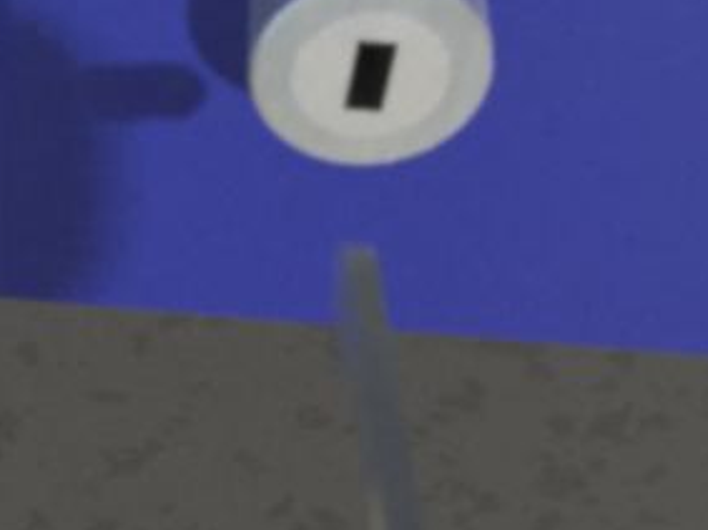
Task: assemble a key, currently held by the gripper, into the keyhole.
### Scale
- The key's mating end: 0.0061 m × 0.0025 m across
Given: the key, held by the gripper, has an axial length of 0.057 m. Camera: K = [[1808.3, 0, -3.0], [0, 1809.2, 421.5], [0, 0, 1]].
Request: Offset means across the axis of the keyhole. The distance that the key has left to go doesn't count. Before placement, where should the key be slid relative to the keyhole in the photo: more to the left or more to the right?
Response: It should be slid more to the right.
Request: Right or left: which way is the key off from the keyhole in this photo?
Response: It's off to the left.
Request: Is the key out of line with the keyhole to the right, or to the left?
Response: left
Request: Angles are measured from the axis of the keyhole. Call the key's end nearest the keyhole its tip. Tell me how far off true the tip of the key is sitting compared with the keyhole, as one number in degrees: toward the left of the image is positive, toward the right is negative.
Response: 4°
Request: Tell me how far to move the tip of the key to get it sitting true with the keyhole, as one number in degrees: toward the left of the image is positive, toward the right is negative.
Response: -4°
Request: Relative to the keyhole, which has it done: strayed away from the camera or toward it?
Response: away
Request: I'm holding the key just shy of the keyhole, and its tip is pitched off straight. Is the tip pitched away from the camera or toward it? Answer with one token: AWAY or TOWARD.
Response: TOWARD
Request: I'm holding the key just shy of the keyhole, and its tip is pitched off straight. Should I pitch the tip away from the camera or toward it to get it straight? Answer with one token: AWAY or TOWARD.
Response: AWAY
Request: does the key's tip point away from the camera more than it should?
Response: no
